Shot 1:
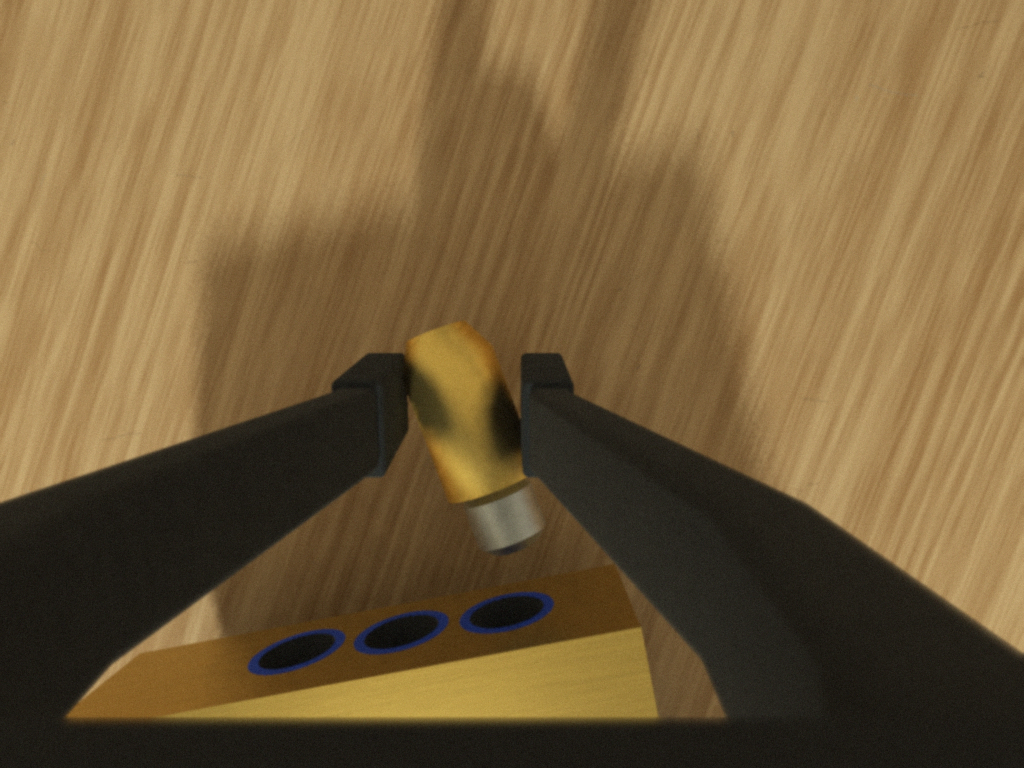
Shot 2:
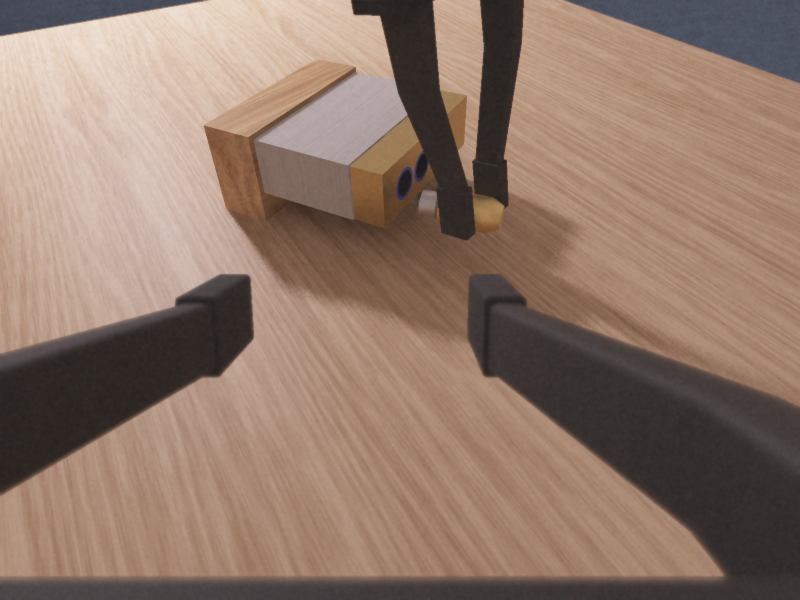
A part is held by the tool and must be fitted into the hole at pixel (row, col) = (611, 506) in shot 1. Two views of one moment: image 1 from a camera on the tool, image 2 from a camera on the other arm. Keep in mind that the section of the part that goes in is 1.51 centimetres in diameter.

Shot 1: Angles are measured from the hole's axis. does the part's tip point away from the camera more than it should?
no

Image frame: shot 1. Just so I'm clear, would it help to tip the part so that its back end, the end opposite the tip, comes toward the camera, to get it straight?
Yes

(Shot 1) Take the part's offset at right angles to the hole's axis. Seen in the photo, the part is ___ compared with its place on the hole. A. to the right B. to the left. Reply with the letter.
A

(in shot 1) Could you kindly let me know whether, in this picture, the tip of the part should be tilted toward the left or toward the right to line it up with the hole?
The tip should be tilted toward the left.

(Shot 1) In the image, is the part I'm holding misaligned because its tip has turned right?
Yes

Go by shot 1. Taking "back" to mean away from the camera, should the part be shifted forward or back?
forward

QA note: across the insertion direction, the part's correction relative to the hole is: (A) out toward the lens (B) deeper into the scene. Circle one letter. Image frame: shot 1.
A

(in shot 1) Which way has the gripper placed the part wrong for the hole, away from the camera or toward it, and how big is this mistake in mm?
Away from the camera, 6.5 mm.
